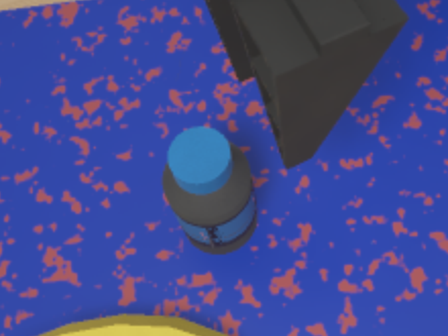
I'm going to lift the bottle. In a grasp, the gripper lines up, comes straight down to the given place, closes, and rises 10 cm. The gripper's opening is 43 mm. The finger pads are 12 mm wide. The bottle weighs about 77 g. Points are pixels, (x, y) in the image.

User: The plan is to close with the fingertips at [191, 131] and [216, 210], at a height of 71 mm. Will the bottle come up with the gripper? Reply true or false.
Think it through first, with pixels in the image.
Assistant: Way in: clear.
The fingers overlap it by 18 mm from their tips.
Width at the pads: 31 mm
Once gripped, the pads press on it about 30° from head-on.
Weight: about 77 g
Center of mass: [212, 193], 0 mm horizontally from the middle of where it's gripped
The pads can hold that.
Answer: true
